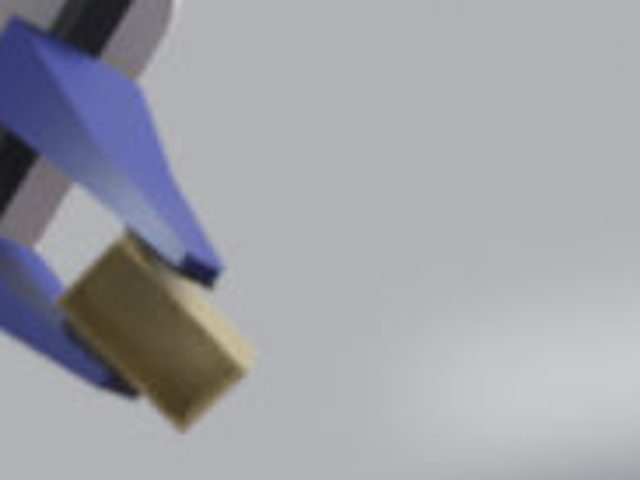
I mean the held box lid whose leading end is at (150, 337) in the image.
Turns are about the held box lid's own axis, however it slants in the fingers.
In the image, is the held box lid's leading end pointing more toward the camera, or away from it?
Toward

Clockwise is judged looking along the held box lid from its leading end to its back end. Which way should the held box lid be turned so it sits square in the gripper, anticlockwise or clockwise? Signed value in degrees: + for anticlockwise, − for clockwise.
12.6

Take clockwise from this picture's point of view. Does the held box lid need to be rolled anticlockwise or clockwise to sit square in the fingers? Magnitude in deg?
Anticlockwise, 12.6°

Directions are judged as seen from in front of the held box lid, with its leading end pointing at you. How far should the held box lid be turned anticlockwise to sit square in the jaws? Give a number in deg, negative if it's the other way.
12.6

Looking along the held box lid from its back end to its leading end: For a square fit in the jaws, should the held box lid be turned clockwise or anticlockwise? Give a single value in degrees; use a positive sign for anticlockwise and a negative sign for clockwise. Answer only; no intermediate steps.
-12.6
